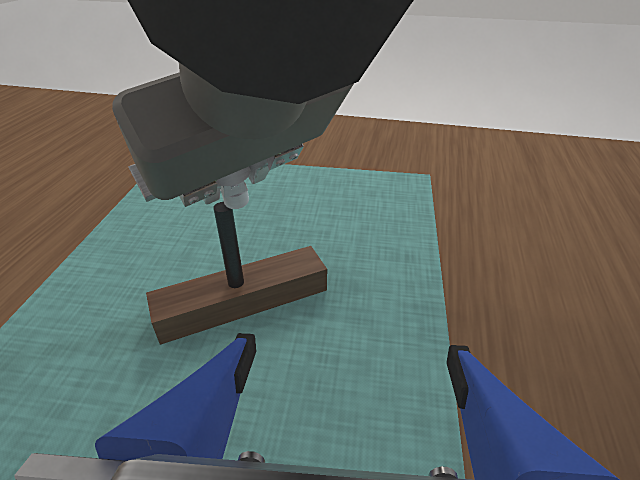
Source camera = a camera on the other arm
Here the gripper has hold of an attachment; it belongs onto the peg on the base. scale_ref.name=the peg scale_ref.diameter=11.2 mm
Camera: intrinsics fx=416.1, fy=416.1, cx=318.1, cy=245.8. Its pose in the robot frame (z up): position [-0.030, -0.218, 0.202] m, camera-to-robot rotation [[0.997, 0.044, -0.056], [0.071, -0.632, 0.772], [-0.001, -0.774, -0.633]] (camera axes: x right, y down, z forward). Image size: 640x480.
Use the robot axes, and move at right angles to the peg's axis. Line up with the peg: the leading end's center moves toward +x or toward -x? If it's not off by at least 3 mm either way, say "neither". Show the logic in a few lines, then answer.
Move to the right ≈ -8.7 mm, along [0.95, 0.32, 0.00]
Move away from the viewer ≈ -2.3 mm, along [-0.32, 0.95, 0.00]
x: -8.7 × 0.95 + -2.3 × -0.32 = -7.5 mm
Answer: -x

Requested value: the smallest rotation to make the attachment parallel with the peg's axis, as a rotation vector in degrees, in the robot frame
[-14, -1, 0]

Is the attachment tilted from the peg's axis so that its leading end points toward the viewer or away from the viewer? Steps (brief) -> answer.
If it were straight, the attachment would be seen about 58° from end-on
It's seen about 44° from end-on
Its back end leans 58 - 44 = 14° toward the viewer, so its leading end points away from the viewer
Answer: Away

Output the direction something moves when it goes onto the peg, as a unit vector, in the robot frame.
[0.00, 0.00, -1.00]

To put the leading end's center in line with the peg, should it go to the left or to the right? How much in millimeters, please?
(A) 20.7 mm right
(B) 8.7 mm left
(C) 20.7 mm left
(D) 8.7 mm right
B

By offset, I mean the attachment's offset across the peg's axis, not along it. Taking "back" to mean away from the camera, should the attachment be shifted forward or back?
forward

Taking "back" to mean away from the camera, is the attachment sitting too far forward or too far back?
too far back

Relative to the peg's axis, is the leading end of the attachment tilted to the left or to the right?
Right

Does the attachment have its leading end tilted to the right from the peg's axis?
Yes

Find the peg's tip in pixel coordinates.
(222, 206)

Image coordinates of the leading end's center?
(236, 200)

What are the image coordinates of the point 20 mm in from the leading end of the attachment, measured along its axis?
(230, 176)

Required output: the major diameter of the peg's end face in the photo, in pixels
19 px

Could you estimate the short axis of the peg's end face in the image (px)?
10 px

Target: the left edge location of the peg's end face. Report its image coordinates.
(213, 208)

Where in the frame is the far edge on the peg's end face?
(222, 201)

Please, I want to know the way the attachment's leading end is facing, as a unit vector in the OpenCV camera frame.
[0.01, 0.59, 0.80]

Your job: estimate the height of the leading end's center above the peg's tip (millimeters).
1.9 mm

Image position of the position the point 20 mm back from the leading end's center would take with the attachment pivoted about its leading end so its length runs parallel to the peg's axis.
(232, 170)

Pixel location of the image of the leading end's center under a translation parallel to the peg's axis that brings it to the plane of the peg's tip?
(236, 202)

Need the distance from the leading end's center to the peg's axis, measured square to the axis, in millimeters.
9.0 mm
